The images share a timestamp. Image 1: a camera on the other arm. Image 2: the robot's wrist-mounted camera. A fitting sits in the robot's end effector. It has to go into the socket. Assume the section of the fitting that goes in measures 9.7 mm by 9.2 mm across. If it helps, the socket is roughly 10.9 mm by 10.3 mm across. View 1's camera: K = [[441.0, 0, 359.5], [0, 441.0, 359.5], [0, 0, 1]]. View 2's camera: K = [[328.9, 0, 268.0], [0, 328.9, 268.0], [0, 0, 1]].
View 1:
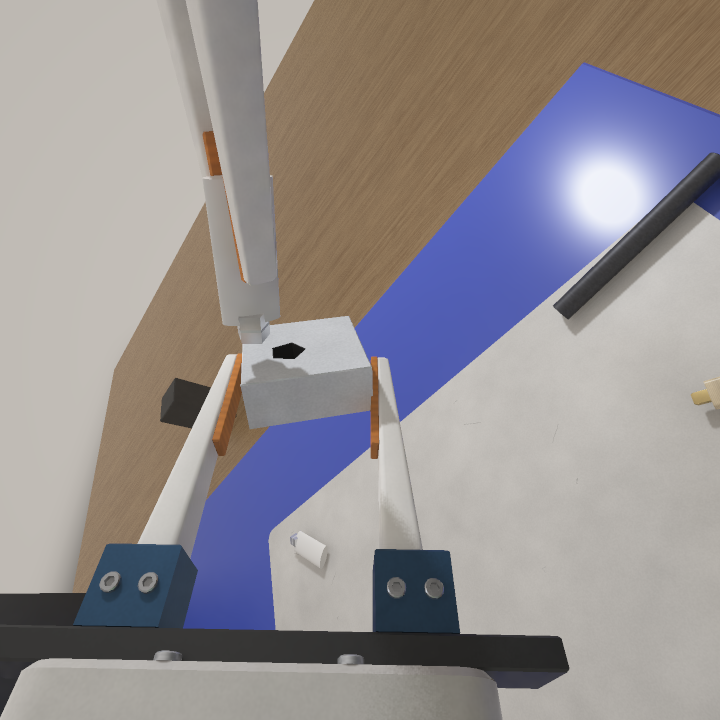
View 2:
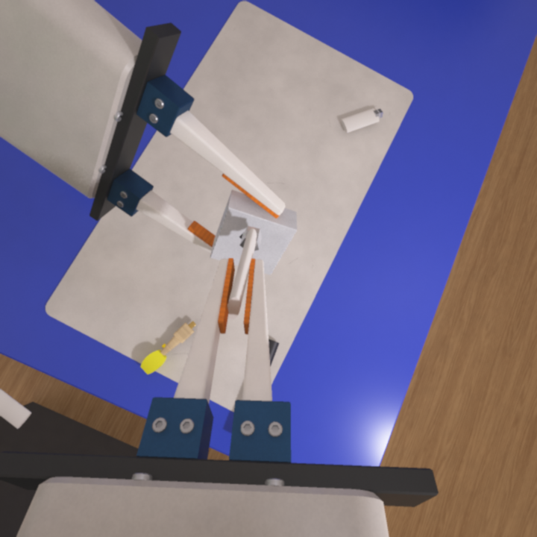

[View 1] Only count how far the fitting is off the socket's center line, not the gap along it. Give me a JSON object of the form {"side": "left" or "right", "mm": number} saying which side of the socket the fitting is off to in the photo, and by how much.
{"side": "left", "mm": 9.6}
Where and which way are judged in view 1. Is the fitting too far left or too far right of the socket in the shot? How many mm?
Left, 9.6 mm
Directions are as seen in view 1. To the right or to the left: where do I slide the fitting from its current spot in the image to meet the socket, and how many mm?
To the right, 9.6 mm
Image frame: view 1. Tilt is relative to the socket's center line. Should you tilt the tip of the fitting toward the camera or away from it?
toward
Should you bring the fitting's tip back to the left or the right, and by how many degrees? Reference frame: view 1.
The right, 4°
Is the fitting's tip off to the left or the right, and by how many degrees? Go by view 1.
The left, 4°
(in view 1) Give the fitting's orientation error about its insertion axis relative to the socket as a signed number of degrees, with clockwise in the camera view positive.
-10°
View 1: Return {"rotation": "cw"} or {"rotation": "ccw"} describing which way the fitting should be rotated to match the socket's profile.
{"rotation": "cw"}
